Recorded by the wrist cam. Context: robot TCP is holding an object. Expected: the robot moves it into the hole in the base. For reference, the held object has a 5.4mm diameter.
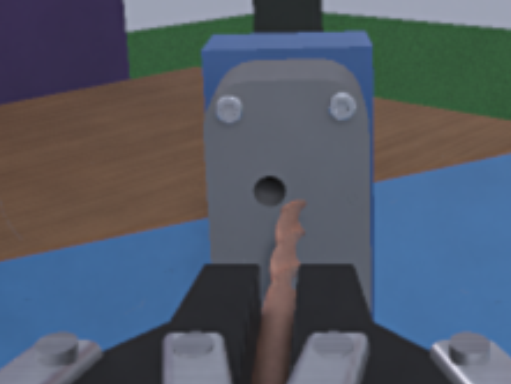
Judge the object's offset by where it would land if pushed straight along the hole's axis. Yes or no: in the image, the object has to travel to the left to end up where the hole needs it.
Yes
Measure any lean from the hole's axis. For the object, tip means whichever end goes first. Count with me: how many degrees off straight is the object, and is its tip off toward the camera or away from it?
2 degrees, toward the camera.
